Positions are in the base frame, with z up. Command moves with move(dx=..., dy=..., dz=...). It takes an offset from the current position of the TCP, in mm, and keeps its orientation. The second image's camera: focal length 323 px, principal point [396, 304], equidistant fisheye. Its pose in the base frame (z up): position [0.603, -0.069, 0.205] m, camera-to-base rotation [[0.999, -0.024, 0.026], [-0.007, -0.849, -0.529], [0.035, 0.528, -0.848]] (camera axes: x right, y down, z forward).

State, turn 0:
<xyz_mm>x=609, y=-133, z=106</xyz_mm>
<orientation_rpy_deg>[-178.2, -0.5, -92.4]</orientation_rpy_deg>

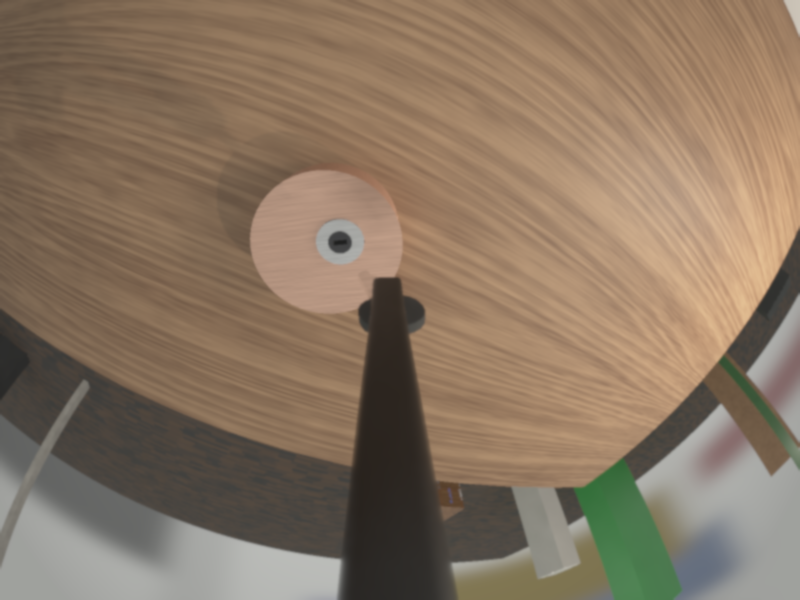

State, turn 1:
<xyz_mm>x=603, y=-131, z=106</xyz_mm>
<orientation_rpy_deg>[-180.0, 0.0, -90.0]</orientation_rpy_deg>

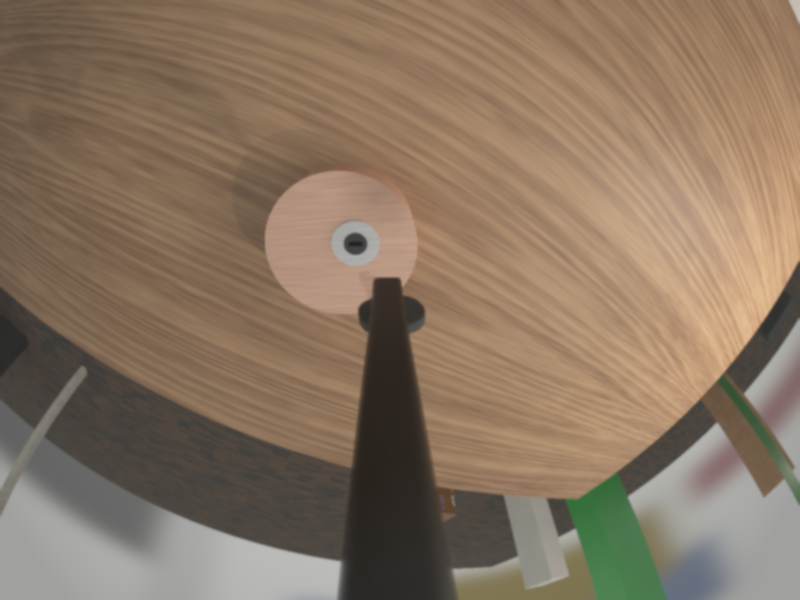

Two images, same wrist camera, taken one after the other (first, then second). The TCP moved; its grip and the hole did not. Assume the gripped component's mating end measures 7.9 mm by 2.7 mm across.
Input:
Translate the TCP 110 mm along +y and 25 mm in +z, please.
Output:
move(dx=0, dy=110, dz=25)
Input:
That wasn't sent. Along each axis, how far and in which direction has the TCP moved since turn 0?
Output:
x=-6, y=2, z=0
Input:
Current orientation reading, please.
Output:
[-180.0, 0.0, -90.0]
